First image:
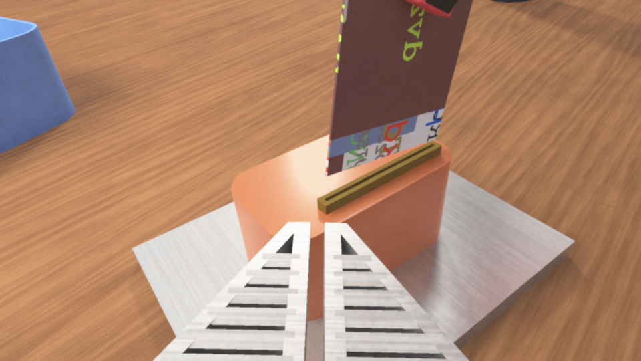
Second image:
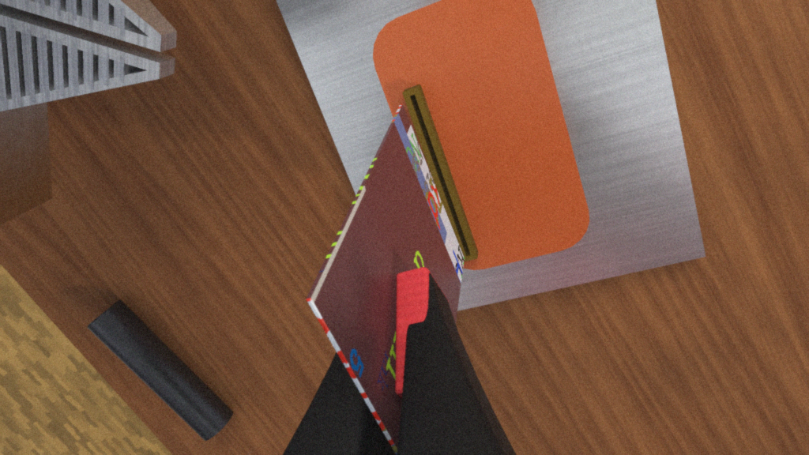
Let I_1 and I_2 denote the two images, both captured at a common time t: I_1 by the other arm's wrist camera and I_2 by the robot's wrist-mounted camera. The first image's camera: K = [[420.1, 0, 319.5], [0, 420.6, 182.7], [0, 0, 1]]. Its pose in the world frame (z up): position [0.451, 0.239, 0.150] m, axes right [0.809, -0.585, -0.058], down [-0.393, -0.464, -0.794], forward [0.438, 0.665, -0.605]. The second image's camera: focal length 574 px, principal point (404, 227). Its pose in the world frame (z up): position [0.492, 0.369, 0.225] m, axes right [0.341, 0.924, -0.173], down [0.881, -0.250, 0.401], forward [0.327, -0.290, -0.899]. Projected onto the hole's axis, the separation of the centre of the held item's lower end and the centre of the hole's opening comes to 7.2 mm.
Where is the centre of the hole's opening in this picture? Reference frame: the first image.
(383, 170)

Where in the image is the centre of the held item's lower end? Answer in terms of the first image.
(385, 156)

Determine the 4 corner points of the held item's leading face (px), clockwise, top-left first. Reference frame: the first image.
(328, 174), (432, 139), (433, 140), (329, 176)

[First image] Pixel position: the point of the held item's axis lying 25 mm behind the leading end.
(398, 90)

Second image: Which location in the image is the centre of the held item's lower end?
(434, 186)

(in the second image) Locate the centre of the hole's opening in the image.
(441, 179)

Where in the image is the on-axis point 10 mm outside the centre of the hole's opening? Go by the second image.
(437, 190)

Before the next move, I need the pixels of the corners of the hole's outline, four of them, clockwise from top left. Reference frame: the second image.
(410, 98), (415, 97), (470, 252), (465, 253)

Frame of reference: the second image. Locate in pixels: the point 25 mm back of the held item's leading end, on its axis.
(423, 230)

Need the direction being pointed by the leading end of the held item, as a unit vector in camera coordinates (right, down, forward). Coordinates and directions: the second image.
[0.16, -0.53, 0.83]

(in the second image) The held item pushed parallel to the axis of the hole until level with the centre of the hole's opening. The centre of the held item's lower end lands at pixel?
(437, 178)

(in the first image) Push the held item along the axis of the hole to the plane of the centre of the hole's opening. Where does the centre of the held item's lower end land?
(384, 172)

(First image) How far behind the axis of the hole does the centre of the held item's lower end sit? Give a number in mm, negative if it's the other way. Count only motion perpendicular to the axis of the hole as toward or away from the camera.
-1.3

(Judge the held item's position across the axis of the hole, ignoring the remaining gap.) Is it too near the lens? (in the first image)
Yes

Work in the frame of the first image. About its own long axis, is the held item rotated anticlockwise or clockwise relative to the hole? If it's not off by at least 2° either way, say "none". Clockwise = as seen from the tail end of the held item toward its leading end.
none

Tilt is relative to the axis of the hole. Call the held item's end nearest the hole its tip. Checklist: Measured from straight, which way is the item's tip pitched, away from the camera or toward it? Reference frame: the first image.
The tip is pitched 3.9° toward the camera.

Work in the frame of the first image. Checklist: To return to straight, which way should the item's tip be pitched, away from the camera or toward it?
The tip should be pitched 3.9° away from the camera.
